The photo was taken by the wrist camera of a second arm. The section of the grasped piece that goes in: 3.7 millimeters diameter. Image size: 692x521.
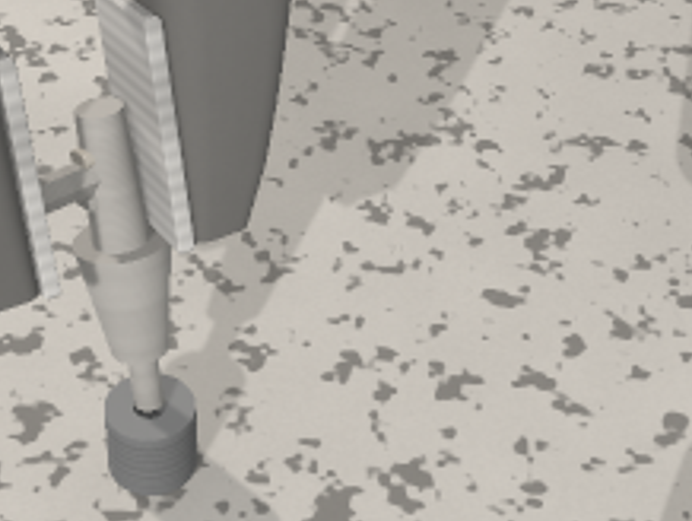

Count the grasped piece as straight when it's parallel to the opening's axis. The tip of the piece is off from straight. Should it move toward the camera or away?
away
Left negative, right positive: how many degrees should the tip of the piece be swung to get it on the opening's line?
-6°
